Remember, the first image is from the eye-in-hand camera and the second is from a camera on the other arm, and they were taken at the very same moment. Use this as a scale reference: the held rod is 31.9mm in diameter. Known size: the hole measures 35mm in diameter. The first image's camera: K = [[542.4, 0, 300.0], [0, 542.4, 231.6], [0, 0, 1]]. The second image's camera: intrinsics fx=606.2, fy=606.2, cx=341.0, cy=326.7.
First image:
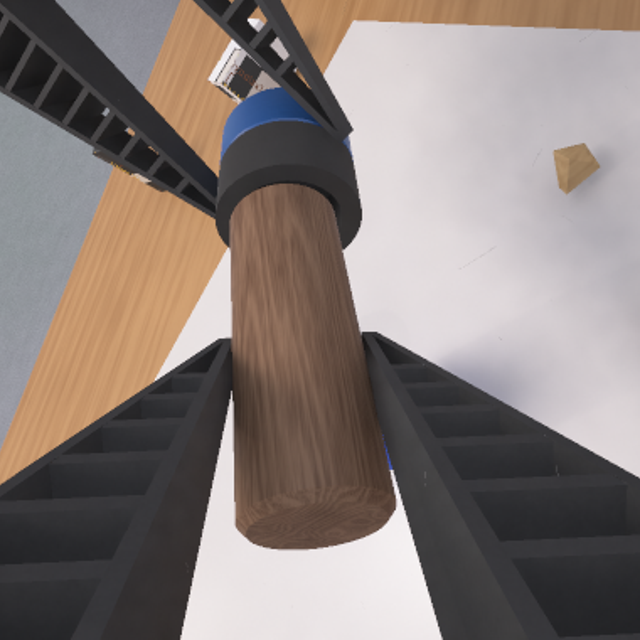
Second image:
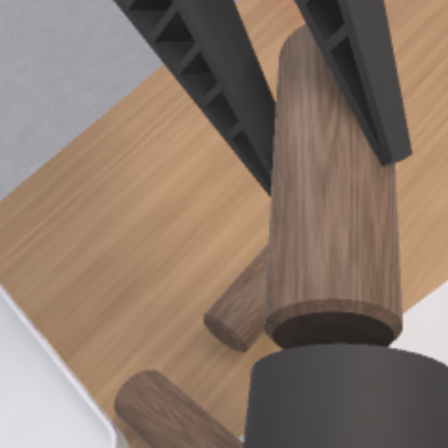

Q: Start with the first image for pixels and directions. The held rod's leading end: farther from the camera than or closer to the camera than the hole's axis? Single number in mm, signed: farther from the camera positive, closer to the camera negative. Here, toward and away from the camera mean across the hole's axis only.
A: -8.4
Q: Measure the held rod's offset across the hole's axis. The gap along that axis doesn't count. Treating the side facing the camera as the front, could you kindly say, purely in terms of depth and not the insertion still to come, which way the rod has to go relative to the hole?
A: Toward the back
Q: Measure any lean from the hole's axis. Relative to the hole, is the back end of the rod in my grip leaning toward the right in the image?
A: Yes
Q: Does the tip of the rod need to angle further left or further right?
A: Further right
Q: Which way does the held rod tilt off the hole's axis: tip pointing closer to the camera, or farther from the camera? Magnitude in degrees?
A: 1 deg farther
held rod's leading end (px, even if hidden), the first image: (282, 219)
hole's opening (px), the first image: (289, 221)
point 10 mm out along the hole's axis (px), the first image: (289, 243)
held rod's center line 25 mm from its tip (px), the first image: (289, 282)
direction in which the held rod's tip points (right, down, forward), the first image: [-0.10, -0.71, 0.70]
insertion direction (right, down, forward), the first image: [-0.04, -0.72, 0.69]
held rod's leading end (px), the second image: (333, 338)
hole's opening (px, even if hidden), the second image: (353, 380)
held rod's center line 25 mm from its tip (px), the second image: (333, 244)
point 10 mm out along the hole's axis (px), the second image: (355, 340)
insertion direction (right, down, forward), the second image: [-0.05, 0.92, -0.38]
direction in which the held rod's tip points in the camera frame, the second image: [0.00, 0.91, -0.41]
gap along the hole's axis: 7.6 mm
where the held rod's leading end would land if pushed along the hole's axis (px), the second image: (331, 369)
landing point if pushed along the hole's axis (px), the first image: (281, 202)
